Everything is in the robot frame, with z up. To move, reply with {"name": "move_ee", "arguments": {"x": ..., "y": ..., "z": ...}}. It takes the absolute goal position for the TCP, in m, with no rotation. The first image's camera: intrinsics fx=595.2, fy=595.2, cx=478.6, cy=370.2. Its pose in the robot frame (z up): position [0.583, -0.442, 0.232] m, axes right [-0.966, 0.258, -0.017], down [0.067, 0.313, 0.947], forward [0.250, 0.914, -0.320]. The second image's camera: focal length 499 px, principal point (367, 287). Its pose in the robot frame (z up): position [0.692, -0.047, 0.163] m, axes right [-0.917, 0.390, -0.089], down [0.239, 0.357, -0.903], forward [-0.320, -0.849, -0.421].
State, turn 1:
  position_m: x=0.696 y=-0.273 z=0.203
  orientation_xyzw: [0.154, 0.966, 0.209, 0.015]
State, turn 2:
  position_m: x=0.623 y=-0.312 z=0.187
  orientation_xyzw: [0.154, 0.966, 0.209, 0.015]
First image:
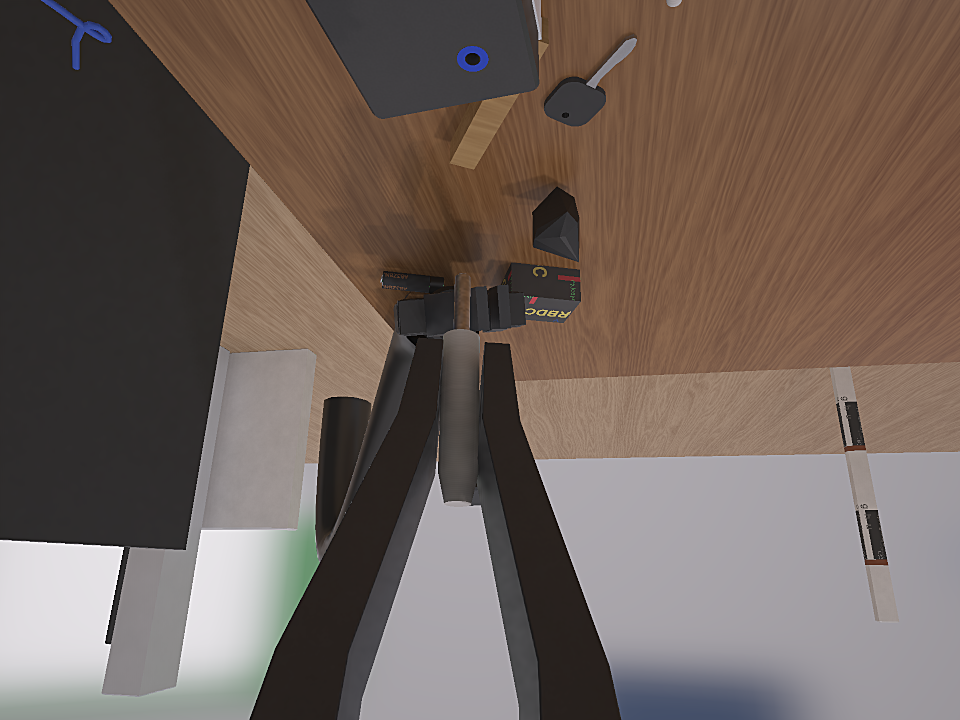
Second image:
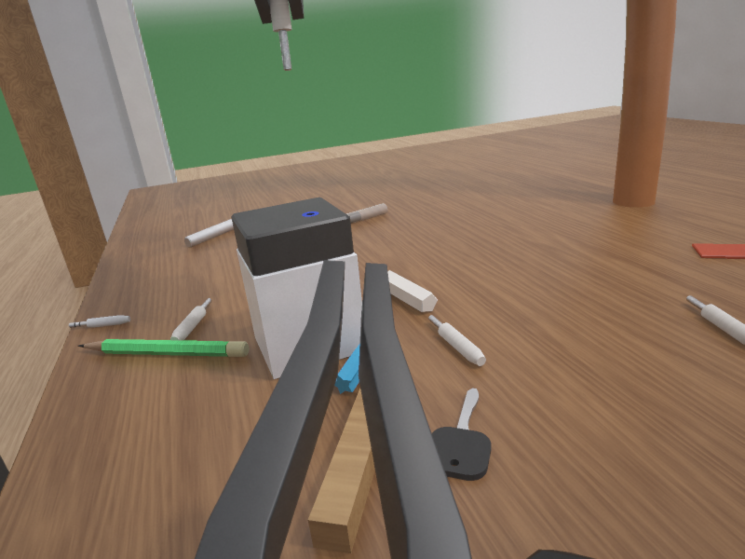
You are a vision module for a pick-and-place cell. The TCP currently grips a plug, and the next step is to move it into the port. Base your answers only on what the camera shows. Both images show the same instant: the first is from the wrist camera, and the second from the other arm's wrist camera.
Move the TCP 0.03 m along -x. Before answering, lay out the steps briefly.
Now at x=0.623 y=-0.312 z=0.187
Move by x=-0.030 y=0.000 z=0.000
x: 0.623 - 0.030 = 0.593
y: -0.312 + 0.000 = -0.312
z: 0.187 + 0.000 = 0.187
=> {"name": "move_ee", "arguments": {"x": 0.593, "y": -0.312, "z": 0.187}}

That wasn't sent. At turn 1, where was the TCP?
x=0.696 y=-0.273 z=0.203

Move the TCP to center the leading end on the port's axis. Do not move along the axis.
{"name": "move_ee", "arguments": {"x": 0.622, "y": -0.310, "z": 0.187}}

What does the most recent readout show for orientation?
[0.154, 0.966, 0.209, 0.015]
